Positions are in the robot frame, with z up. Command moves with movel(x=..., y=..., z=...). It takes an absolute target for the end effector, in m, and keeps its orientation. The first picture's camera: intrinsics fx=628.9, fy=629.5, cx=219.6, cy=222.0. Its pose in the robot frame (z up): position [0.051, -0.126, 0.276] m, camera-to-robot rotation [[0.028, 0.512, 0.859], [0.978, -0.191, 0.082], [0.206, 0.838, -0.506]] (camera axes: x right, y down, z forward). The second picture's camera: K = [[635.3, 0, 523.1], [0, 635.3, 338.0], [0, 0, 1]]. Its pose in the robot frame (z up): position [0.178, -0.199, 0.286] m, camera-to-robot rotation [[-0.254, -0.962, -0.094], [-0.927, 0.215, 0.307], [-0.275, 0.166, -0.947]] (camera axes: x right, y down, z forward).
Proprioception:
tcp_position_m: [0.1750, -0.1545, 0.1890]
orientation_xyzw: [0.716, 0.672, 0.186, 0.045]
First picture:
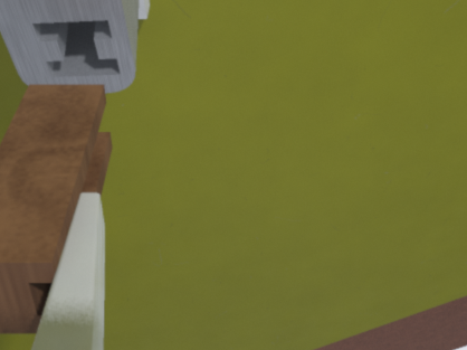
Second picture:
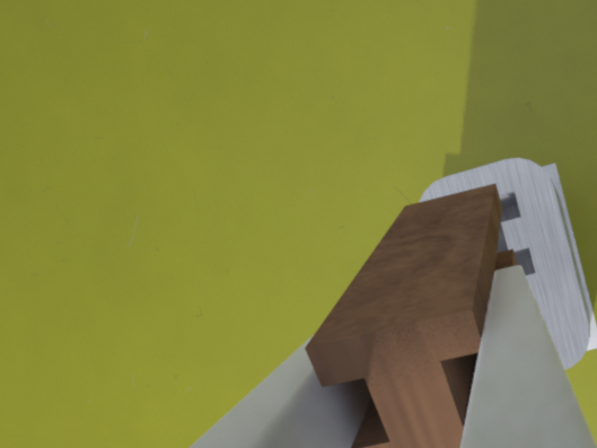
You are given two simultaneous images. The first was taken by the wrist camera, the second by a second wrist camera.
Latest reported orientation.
[0.716, 0.672, 0.186, 0.045]
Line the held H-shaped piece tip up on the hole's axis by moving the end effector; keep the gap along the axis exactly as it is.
movel(x=0.1746, y=-0.1549, z=0.1889)
